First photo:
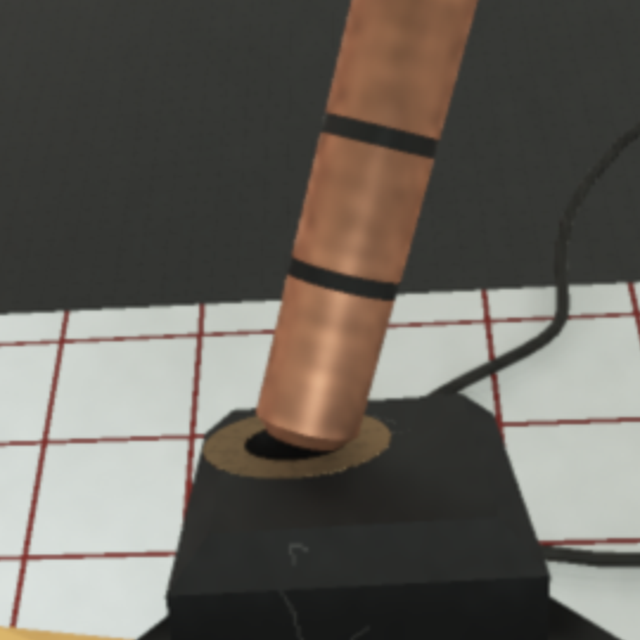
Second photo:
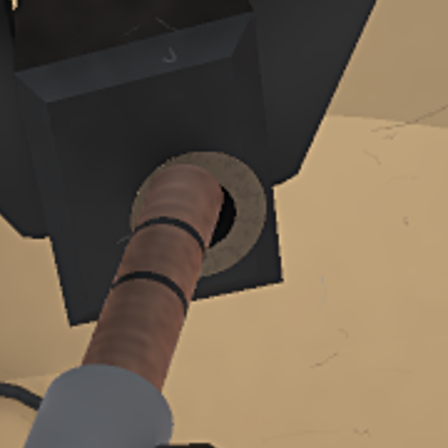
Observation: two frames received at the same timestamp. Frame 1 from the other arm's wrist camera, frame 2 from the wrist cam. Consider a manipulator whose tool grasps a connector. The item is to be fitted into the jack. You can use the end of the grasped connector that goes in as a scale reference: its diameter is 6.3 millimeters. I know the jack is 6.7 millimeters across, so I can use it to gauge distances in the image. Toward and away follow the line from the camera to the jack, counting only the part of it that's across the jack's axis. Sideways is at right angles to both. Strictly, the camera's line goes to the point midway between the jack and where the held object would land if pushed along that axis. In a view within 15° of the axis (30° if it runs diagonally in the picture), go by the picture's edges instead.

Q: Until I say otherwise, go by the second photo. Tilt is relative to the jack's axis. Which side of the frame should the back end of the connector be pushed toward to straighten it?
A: Right

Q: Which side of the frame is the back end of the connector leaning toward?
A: Left

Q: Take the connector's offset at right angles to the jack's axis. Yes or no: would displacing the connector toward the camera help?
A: No

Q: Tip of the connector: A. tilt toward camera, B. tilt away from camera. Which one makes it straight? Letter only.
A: B
